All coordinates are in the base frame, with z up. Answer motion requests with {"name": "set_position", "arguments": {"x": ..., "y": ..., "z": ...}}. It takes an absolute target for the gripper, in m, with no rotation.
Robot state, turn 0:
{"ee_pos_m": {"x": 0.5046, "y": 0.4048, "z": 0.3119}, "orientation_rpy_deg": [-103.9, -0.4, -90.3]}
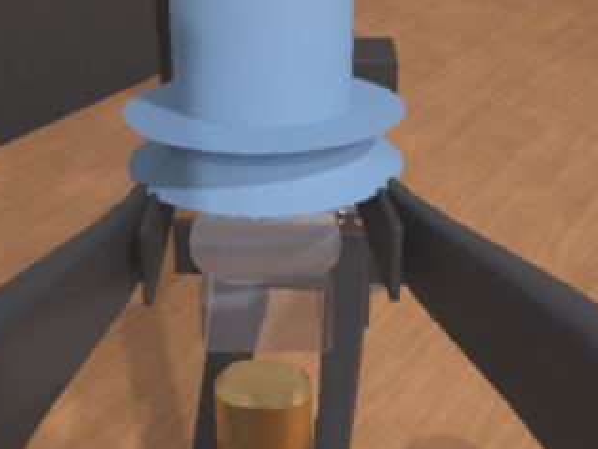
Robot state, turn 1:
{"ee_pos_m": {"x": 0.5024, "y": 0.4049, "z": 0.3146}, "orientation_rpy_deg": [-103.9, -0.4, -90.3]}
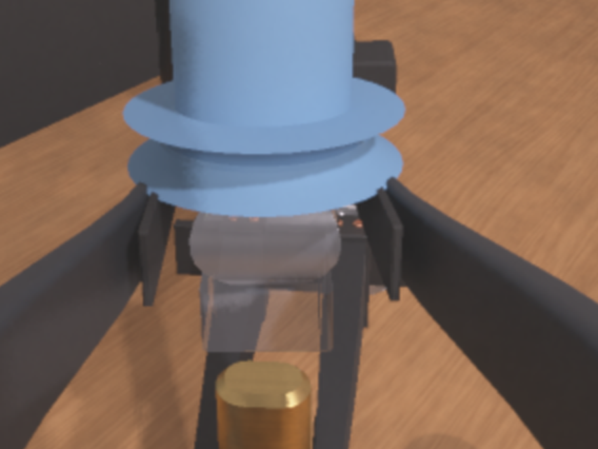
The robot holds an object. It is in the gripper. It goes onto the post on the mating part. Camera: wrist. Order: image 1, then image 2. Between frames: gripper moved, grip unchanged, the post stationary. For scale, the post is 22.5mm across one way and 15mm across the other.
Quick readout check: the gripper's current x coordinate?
0.5024 m
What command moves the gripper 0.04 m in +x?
{"name": "set_position", "arguments": {"x": 0.5424, "y": 0.4049, "z": 0.3146}}
